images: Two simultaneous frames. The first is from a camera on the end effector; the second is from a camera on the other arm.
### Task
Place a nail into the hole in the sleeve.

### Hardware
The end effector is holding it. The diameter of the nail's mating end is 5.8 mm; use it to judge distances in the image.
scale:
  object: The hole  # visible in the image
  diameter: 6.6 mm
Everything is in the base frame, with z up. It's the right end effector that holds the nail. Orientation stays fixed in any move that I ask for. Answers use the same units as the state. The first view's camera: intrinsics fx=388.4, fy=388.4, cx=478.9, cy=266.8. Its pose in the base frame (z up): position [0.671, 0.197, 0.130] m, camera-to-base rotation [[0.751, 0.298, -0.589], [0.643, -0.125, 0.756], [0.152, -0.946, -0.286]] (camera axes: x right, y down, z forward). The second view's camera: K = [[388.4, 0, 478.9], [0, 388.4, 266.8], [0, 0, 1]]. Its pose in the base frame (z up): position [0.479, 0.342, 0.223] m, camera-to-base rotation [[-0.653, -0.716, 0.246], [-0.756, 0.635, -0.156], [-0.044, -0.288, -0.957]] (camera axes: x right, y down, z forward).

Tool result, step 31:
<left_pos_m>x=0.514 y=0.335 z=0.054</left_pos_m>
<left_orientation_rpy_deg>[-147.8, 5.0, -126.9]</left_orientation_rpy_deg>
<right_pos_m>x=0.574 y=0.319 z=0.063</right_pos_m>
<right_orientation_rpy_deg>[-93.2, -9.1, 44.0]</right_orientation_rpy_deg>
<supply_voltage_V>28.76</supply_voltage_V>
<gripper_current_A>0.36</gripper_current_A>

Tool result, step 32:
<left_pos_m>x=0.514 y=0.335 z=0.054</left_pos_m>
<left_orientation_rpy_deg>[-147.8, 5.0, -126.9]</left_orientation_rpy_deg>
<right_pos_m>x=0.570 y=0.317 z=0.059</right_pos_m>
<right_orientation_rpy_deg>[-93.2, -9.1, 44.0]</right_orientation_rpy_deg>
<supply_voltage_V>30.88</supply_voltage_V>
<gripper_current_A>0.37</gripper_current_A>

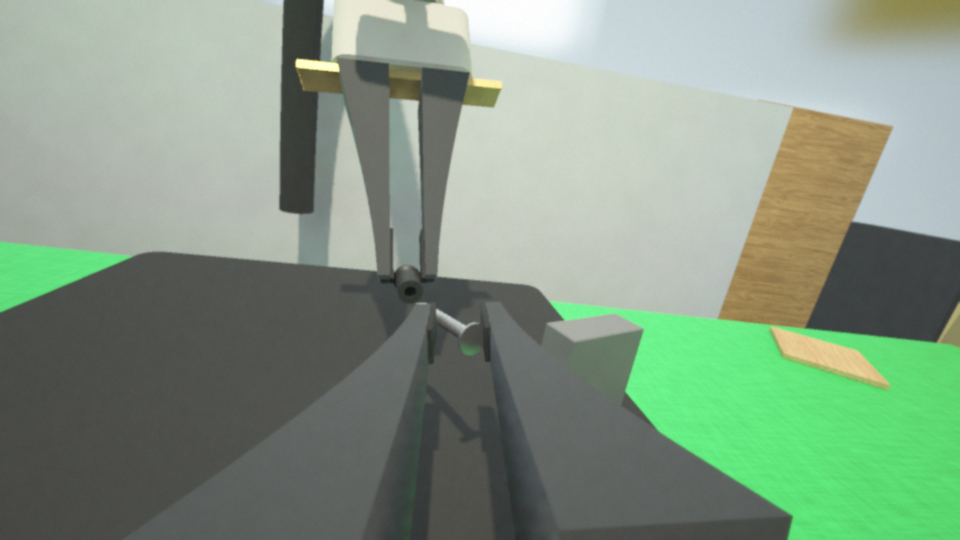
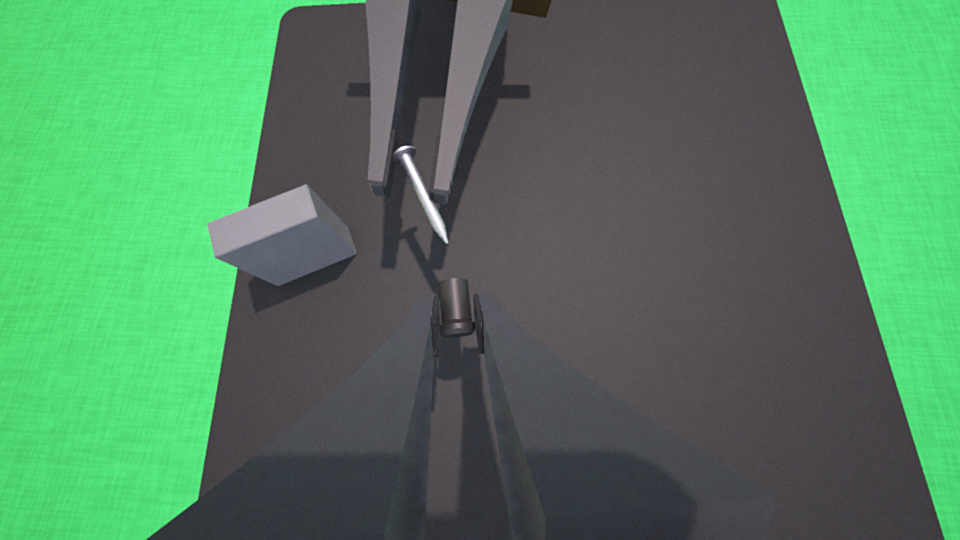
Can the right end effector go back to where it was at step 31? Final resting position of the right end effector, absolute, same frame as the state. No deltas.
x=0.574 y=0.319 z=0.063
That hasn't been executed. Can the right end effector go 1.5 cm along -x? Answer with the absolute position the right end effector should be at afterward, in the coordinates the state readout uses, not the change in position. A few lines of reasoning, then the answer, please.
Now at x=0.570 y=0.317 z=0.059
Move by x=-0.015 y=0.000 z=0.000
x: 0.570 - 0.015 = 0.555
y: 0.317 + 0.000 = 0.317
z: 0.059 + 0.000 = 0.059
Answer: x=0.555 y=0.317 z=0.059
